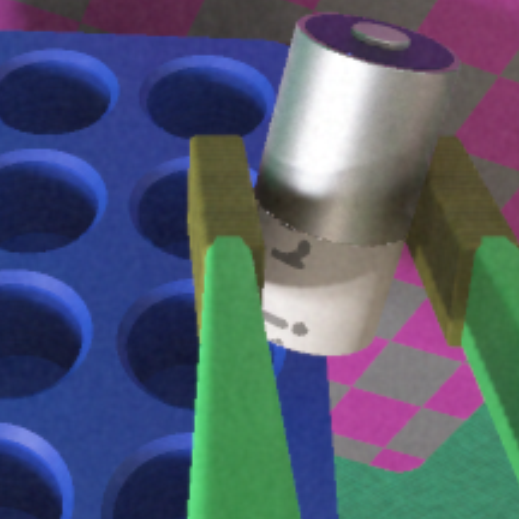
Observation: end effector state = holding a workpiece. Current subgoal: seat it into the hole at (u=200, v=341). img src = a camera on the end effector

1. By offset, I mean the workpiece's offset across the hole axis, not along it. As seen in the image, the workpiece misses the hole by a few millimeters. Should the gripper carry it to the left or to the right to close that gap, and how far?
To the left, 17 mm
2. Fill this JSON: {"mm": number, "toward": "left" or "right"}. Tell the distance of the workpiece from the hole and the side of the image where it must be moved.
{"mm": 17, "toward": "left"}
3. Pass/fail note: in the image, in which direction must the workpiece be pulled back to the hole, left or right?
Left
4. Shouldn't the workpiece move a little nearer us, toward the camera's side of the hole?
No
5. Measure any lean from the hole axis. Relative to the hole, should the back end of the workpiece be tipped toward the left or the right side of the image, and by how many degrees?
Toward the left side, 8 degrees
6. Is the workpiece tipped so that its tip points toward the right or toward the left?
Its tip points toward the left.
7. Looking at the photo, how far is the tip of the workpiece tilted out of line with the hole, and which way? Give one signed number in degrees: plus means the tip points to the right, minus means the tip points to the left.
-8°
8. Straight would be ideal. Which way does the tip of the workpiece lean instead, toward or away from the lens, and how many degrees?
Toward the lens, 20°
